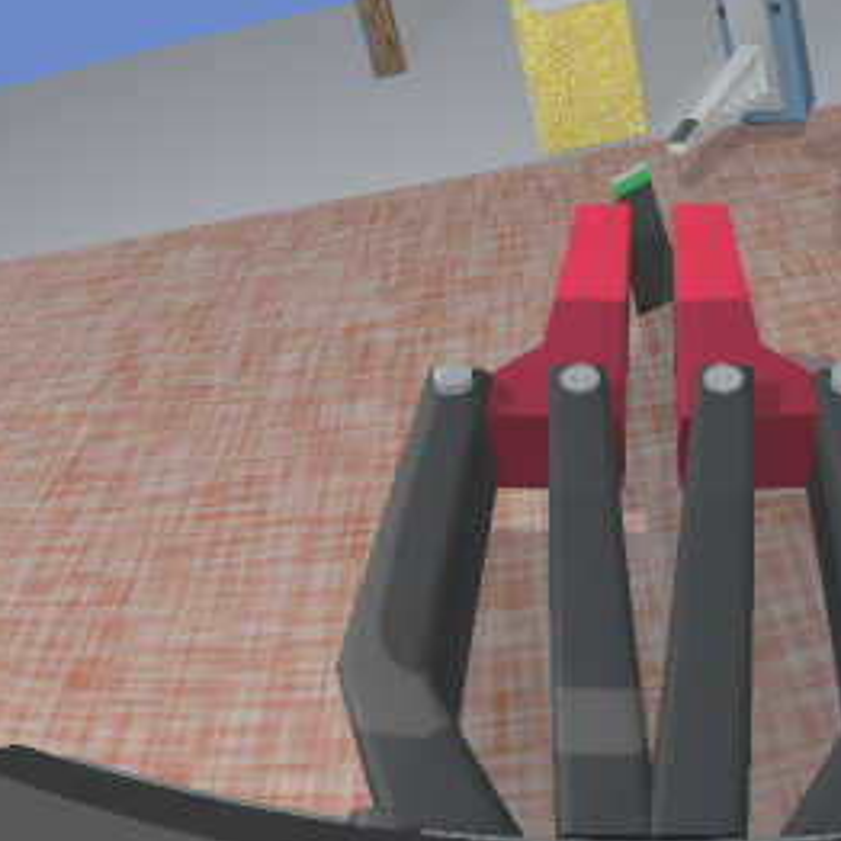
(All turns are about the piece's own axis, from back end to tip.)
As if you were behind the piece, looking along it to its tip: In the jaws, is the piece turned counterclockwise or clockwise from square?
counterclockwise

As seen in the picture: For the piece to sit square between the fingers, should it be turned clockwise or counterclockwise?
clockwise

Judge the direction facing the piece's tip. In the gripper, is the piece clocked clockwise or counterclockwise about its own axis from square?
clockwise

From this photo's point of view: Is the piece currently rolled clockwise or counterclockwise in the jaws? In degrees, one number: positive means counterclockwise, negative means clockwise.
27.7
